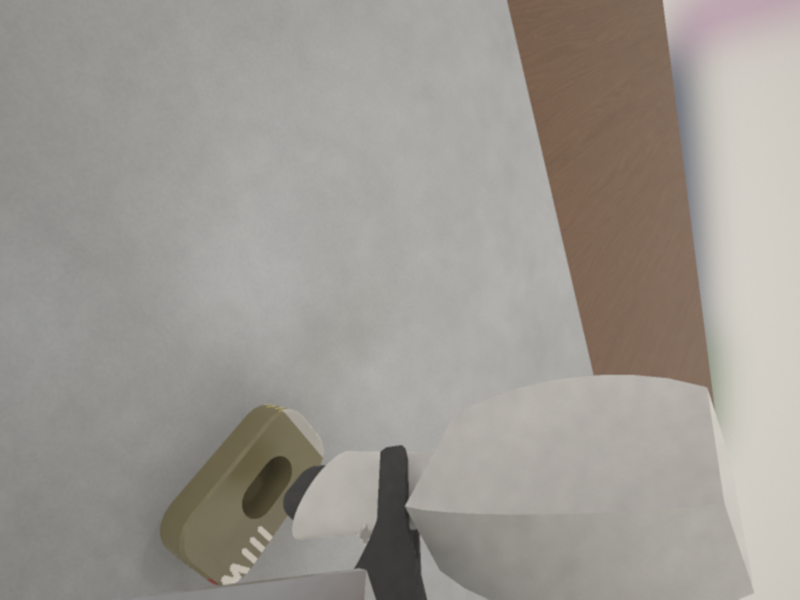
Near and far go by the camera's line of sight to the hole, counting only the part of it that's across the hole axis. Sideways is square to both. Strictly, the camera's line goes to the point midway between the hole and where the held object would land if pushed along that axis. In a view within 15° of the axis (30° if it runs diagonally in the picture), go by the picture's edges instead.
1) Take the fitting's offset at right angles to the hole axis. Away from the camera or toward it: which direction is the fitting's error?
Away from the camera.

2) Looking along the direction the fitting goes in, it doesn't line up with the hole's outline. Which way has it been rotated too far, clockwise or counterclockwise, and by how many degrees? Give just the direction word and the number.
clockwise 14

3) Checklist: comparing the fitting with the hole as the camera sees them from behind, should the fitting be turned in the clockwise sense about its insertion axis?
No

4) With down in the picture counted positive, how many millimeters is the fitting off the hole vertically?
-1.4 mm

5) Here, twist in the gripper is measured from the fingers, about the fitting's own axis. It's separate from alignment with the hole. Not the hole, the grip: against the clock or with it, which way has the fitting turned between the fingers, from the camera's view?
with

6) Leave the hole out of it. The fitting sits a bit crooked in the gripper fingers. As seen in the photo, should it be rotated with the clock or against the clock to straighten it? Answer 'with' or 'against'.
against

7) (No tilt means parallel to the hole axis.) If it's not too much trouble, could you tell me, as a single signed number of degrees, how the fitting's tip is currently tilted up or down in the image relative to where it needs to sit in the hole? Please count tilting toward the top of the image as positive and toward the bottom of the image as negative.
-15°

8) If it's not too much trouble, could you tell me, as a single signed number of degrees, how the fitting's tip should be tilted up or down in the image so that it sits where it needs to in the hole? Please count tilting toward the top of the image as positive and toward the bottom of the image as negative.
+15°

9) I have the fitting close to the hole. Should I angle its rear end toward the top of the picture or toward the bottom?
Bottom
